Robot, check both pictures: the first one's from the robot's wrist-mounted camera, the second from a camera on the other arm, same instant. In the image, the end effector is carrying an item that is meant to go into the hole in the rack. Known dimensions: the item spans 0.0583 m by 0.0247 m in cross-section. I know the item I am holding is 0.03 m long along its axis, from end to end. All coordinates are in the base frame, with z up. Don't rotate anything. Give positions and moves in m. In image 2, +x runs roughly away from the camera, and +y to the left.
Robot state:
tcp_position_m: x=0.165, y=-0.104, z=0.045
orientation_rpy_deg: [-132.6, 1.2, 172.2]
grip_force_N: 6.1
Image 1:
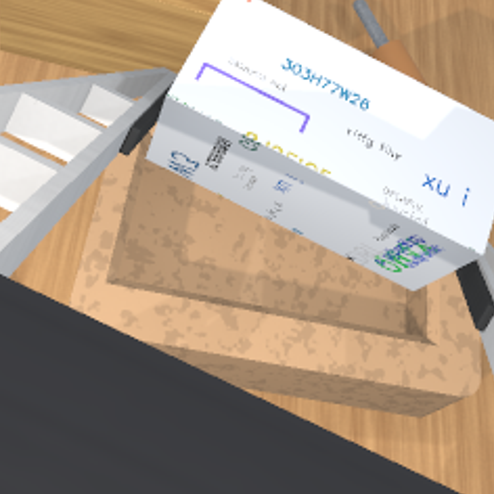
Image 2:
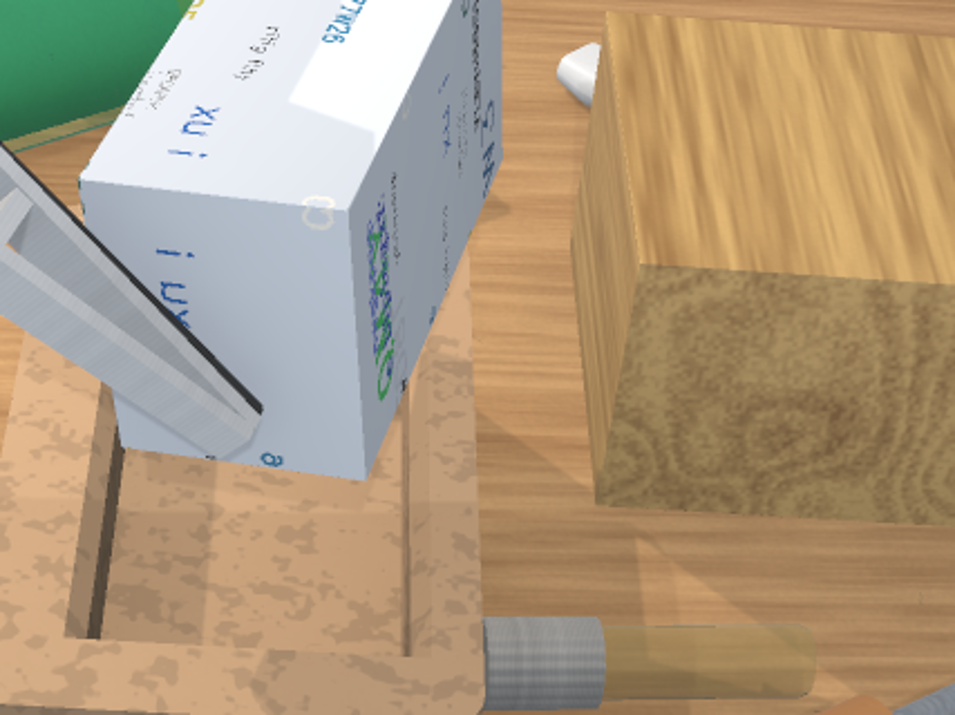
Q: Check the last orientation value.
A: [-132.6, 1.2, 172.2]

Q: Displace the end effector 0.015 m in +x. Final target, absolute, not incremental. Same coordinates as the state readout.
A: x=0.180, y=-0.104, z=0.045
